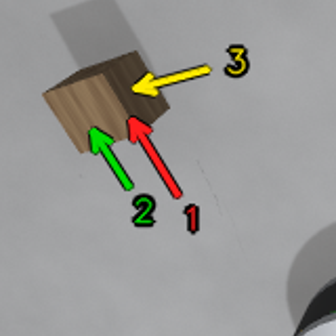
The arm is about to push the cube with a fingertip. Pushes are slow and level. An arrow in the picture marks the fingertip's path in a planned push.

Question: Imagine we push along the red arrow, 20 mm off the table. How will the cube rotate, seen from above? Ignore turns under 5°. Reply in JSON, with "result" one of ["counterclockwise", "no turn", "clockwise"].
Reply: {"result": "counterclockwise"}
